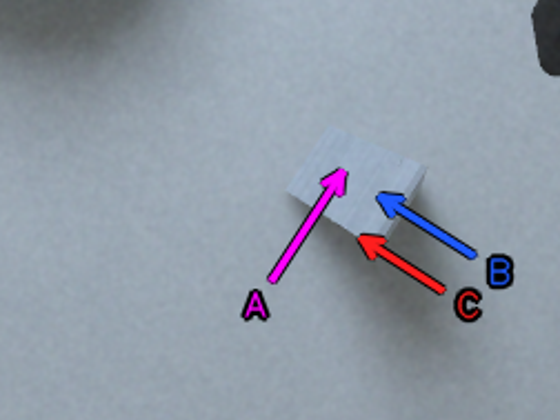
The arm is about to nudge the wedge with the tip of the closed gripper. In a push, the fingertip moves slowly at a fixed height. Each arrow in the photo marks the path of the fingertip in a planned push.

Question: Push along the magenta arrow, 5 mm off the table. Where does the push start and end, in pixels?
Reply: From (272, 279) to (341, 173)

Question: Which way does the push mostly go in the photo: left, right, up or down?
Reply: up

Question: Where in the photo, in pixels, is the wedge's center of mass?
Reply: (366, 192)

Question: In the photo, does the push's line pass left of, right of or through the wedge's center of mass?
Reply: Left of it

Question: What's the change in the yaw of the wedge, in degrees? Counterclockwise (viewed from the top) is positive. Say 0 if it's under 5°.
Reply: -57
